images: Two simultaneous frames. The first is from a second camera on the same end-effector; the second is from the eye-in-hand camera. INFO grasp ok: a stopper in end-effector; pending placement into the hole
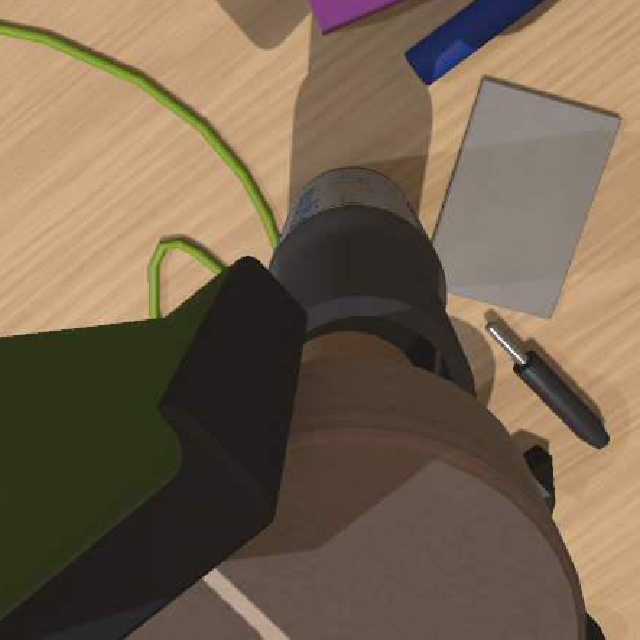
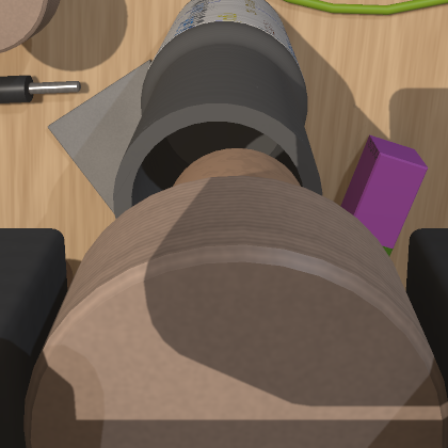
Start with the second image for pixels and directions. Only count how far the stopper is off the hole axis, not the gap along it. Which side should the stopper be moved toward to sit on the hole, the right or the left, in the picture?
left
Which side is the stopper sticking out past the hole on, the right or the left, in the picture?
right
